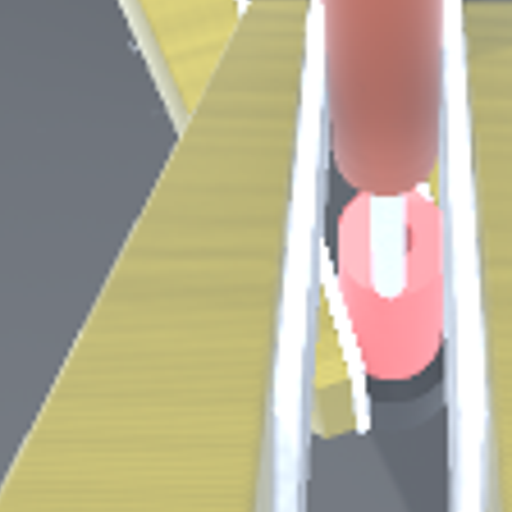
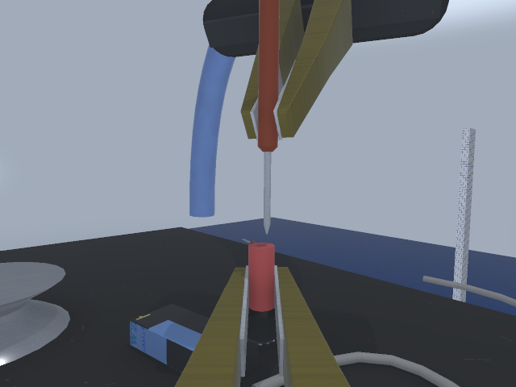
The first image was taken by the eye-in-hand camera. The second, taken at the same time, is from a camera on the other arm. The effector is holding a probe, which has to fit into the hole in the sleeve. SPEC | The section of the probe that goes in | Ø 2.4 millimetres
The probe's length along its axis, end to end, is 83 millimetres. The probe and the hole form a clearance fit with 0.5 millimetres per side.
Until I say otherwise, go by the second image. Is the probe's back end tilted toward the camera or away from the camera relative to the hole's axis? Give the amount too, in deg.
away, 1°
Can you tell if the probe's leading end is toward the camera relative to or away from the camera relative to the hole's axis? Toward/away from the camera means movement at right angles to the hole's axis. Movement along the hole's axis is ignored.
away
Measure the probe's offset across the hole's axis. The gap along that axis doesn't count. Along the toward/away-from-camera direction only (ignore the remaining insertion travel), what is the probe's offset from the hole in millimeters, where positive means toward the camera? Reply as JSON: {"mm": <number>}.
{"mm": -5}
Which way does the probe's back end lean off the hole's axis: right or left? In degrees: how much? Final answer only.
right, 1°
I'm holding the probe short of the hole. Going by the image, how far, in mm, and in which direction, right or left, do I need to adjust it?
2 mm, left
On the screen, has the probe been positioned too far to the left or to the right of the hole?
It has been positioned too far to the right.
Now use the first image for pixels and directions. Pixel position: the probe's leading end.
(389, 296)
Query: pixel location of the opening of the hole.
(392, 239)
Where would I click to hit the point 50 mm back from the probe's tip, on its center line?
(382, 16)
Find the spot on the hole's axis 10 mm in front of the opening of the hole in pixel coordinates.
(393, 191)
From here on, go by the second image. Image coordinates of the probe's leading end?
(266, 234)
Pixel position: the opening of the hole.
(261, 245)
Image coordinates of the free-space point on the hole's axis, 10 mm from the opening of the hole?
(261, 216)
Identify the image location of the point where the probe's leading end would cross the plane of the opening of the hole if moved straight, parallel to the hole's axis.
(266, 242)
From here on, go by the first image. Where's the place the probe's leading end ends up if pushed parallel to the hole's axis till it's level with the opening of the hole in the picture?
(389, 308)
